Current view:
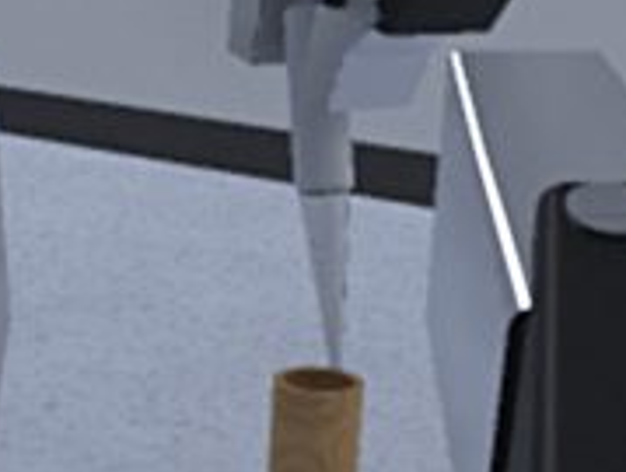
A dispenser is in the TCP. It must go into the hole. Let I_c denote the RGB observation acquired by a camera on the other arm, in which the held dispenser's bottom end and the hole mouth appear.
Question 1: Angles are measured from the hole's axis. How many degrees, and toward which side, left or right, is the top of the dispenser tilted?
7 degrees, left
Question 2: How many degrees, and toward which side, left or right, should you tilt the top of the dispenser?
7 degrees, right
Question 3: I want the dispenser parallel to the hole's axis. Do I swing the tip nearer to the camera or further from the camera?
Further
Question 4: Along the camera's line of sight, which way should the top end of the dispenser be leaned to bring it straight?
Toward the camera
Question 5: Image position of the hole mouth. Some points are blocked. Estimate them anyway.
(318, 380)
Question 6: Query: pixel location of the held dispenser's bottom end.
(336, 374)
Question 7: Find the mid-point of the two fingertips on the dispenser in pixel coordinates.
(317, 77)
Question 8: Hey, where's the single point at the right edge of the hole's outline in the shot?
(354, 382)
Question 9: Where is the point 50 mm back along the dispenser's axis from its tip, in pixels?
(319, 114)
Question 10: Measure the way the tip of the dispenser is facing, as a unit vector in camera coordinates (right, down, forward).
[0.06, 1.00, -0.02]
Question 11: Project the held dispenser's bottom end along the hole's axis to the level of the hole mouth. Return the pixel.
(336, 376)
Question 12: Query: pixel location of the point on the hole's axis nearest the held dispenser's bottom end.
(318, 378)
